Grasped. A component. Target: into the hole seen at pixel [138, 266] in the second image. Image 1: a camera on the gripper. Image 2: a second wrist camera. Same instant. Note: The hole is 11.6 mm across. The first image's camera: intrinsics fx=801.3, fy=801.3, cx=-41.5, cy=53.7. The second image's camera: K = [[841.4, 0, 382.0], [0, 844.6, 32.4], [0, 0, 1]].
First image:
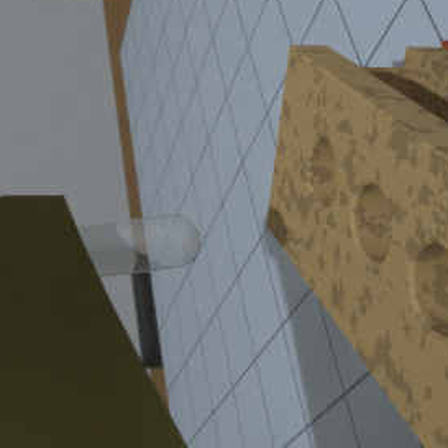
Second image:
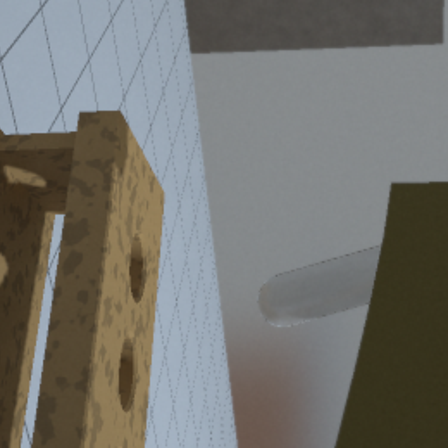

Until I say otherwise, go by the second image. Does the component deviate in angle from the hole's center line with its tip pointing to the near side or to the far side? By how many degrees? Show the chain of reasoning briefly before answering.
If it were straight, the component would be seen about 84° from end-on
It's seen about 72° from end-on
Its rear end leans 84 - 72 = 12° to the near side, so its tip points to the far side
Final answer: Far side, 12°

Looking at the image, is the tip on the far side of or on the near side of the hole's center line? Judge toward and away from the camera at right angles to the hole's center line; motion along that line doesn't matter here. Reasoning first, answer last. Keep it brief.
The second image: tip at [259, 306], hole at [138, 266]
The first image: tip at [200, 237], hole at [321, 172]
Let g be the gap along the axis, d the offset away from the second image's camera, and s the offset downward in the second image
s ≈ 7.8 mm
In the second image it looks 19.8 mm out along the axis: 0.97 g + 0.23 d - 0.01 s = 19.8
In the first image it looks 10.9 mm across the axis (down is positive): -0.99 d + 0.15 s = 10.9
Solving: g = 22.8 mm, d = -9.8 mm
Final answer: Near side

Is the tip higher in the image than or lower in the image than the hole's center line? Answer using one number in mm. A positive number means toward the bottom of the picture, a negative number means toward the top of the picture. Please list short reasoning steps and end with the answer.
Tip at [259, 306], hole at [138, 266]
Gap along the axis ≈ 22.7 mm
Pushed straight in, it lands at [123, 314]
Its miss has a component of 47.3 px toward the bottom of the picture
Scale that way ≈ 6.04 px/mm
Offset = 47.3 / 6.04 = 7.8 mm
Final answer: 7.8
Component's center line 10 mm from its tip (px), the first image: [138, 245]
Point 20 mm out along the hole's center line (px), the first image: [204, 170]
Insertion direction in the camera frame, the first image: [1.00, 0.02, -0.02]
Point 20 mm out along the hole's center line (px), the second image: [250, 260]
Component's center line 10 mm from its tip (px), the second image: [316, 290]
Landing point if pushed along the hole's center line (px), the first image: [340, 240]
